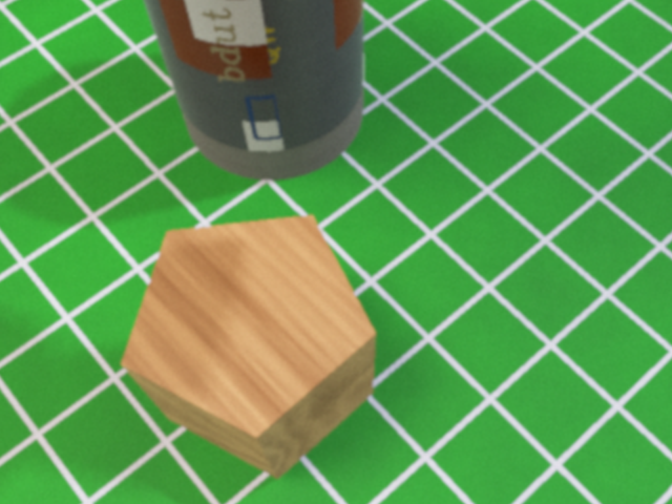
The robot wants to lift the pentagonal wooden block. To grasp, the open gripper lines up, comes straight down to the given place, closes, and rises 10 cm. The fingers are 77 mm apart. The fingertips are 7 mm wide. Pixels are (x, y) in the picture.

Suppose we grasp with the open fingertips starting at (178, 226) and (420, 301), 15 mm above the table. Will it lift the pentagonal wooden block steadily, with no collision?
No
